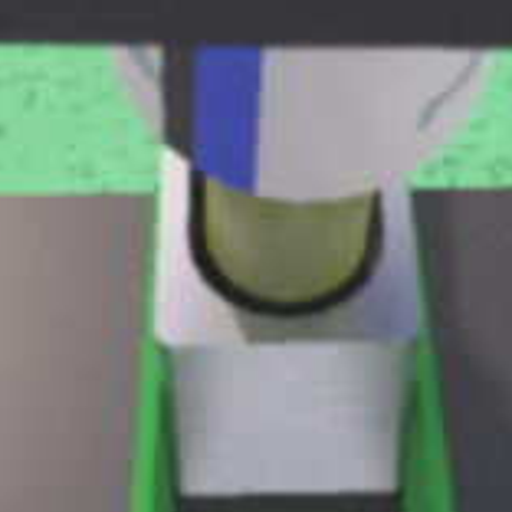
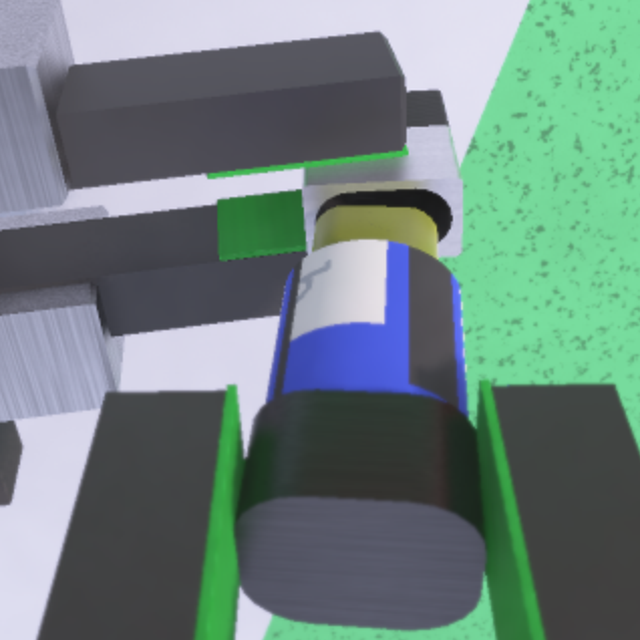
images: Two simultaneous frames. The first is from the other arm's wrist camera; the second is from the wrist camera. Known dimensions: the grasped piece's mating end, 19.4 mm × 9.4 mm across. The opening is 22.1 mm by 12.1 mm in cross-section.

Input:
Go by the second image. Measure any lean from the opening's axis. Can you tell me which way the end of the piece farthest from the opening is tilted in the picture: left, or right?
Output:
Left

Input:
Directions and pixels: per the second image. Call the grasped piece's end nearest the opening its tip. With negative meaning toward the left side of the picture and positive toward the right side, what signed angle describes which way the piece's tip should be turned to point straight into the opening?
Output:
-5°

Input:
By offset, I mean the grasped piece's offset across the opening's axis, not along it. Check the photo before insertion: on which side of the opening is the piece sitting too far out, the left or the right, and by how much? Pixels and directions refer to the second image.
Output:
The left, 1 mm

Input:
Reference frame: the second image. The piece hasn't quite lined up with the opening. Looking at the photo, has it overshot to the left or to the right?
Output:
It has overshot to the left.

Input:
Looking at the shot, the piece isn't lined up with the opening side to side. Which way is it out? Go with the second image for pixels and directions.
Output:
Left

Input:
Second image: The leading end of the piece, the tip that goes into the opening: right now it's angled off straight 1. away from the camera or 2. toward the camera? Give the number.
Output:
2

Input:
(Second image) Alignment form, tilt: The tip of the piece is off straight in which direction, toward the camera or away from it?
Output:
The tip is off straight by 2° toward the camera.

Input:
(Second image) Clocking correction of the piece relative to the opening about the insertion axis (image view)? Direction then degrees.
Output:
CCW 2 deg

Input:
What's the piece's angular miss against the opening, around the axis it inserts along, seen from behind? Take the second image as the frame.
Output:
2 degrees clockwise

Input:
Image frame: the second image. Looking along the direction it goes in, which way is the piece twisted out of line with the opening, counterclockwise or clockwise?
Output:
It's twisted 2° clockwise out of line.
